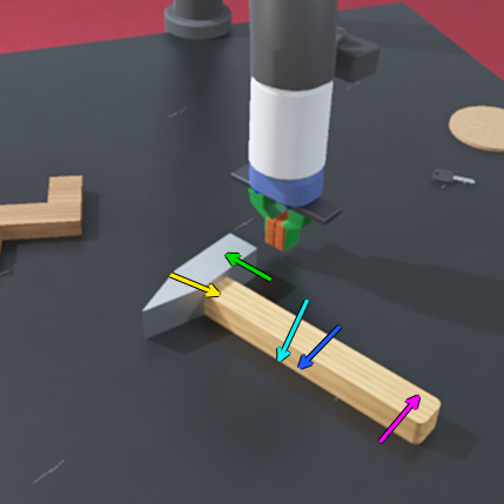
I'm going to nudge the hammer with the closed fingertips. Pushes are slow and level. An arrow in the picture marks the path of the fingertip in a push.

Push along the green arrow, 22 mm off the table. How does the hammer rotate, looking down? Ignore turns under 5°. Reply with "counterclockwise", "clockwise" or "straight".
counterclockwise

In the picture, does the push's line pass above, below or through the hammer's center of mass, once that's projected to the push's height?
Above it

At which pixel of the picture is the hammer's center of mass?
[215, 288]

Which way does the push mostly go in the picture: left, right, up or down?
left

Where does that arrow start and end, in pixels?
From [269, 278] to [227, 255]
